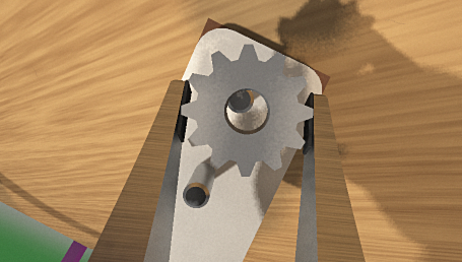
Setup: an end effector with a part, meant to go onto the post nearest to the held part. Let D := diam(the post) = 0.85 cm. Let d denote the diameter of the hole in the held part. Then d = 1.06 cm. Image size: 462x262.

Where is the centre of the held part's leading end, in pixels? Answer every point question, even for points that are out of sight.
[247, 110]
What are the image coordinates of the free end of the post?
[240, 99]
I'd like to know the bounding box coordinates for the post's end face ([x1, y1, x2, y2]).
[229, 88, 250, 110]
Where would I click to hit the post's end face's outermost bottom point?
[240, 110]
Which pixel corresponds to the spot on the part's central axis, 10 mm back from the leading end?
[247, 111]
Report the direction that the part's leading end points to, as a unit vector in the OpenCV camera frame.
[0.00, -0.10, 1.00]
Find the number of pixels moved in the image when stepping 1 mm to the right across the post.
3.3
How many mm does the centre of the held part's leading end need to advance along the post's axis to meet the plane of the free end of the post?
Unclear when looking along the axis: probably 12 to 24 mm. A side view would help.
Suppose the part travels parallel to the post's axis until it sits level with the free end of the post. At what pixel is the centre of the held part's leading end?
[246, 107]
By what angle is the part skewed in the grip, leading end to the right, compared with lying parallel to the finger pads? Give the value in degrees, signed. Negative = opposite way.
0
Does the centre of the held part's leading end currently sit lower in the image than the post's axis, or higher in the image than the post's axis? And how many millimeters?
lower, 2 mm
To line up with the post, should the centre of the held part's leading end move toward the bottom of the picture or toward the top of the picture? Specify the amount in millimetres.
up, 2 mm
